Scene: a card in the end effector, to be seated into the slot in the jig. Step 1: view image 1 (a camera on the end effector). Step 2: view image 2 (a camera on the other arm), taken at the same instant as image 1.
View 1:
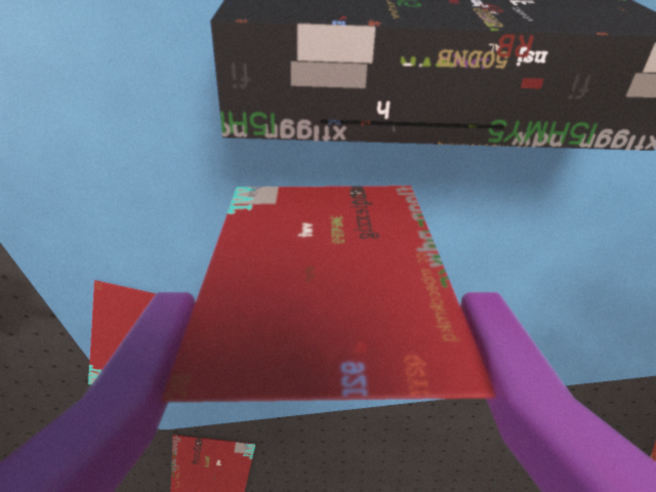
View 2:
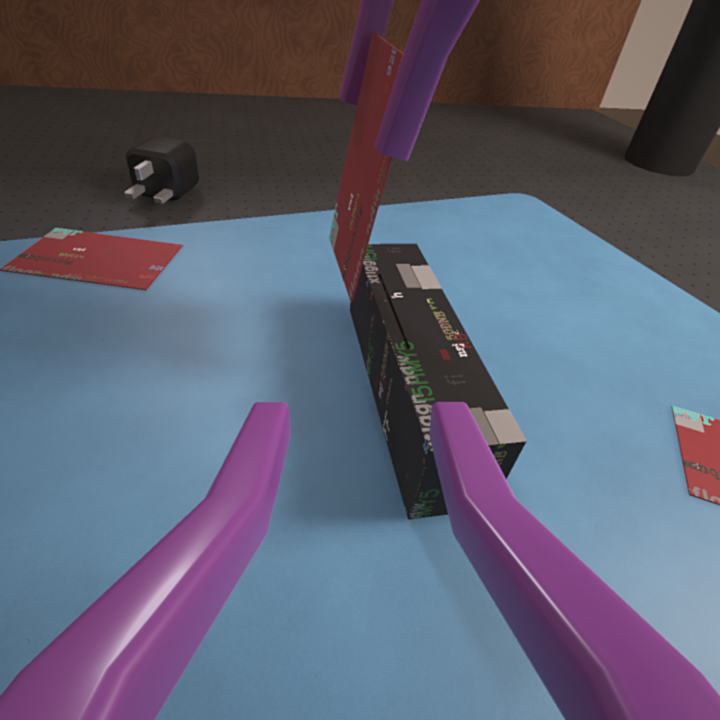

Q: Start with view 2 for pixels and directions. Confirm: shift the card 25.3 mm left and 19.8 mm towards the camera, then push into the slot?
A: No. That move goes the wrong way. Tilt the card's rear end 9 degrees left, pivoting on its leading end. Move the card 25.3 mm right and 19.8 mm towards the camera. Then guide it straight in.
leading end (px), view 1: (324, 187)
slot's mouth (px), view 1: (412, 124)
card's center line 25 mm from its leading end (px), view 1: (325, 224)
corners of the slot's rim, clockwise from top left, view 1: (323, 119), (501, 125), (500, 129), (323, 123)
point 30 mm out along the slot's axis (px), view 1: (428, 176)
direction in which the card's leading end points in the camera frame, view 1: [-0.02, -0.50, 0.87]
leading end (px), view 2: (339, 267)
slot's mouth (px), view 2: (392, 307)
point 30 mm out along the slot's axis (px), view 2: (403, 244)
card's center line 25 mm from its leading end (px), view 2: (351, 216)
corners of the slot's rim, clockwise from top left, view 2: (378, 275), (380, 274), (409, 346), (406, 347)
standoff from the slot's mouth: 4.9 mm
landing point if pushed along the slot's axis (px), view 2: (338, 276)
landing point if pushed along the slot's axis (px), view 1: (324, 179)
